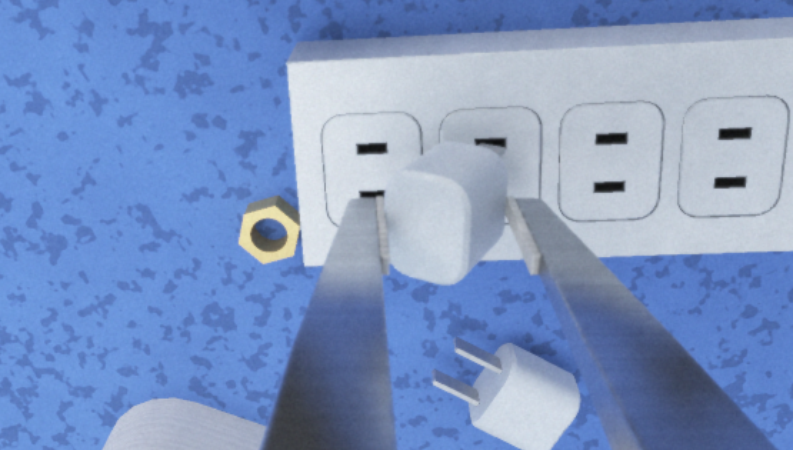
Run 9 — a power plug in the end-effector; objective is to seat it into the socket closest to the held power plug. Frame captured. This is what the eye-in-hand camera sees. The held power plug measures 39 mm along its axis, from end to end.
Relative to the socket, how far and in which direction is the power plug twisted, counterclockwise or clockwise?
It's twisted 3.5° clockwise.
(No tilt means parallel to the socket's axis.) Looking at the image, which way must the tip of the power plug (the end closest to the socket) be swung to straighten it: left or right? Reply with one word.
left
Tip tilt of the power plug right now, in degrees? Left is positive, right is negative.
-26.1°
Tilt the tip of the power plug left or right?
Left
